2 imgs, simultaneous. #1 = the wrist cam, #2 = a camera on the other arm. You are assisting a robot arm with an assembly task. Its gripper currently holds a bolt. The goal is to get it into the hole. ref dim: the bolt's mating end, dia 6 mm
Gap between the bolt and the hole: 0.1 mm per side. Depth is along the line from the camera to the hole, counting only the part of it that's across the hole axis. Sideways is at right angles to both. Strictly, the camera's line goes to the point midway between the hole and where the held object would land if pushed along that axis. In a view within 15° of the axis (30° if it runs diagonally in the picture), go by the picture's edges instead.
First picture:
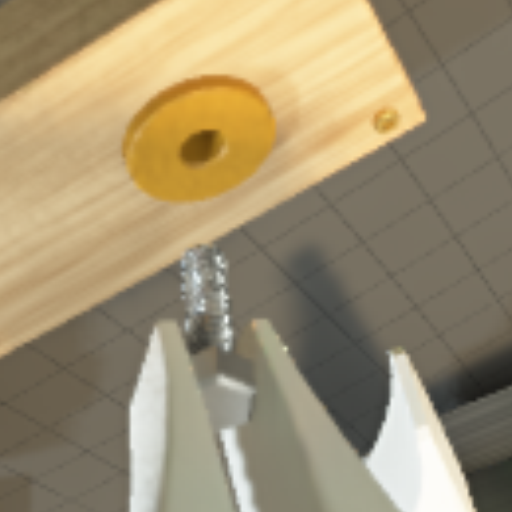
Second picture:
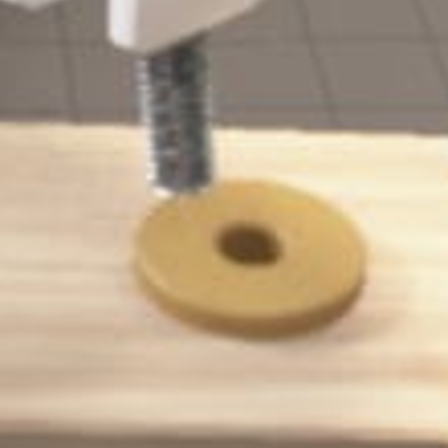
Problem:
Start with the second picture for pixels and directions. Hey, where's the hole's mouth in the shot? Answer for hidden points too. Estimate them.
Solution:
(252, 243)

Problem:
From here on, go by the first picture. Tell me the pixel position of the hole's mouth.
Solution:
(203, 149)

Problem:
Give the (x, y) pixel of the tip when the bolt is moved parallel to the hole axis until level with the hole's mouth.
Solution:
(181, 200)

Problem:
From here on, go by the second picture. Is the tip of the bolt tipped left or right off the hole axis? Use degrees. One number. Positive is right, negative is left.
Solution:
9

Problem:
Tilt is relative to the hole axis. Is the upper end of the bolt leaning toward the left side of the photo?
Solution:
Yes

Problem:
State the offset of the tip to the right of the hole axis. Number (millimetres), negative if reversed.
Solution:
-6.3

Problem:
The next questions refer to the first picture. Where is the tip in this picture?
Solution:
(203, 259)

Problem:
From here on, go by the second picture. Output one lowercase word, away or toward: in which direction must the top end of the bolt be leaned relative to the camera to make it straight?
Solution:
toward

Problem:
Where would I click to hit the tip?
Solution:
(184, 185)

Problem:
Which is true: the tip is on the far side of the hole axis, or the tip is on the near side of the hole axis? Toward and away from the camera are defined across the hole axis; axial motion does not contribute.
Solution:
near side

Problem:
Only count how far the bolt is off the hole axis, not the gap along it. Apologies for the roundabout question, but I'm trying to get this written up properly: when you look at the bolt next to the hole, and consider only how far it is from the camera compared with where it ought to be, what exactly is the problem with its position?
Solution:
It's too close to the camera

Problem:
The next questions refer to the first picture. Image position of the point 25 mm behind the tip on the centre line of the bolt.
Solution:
(214, 404)

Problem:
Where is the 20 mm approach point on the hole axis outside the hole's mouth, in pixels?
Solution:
(250, 263)

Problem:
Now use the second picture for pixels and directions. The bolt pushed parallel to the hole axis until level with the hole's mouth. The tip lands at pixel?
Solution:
(176, 286)

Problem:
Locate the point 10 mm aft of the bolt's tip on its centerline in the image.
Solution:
(174, 71)
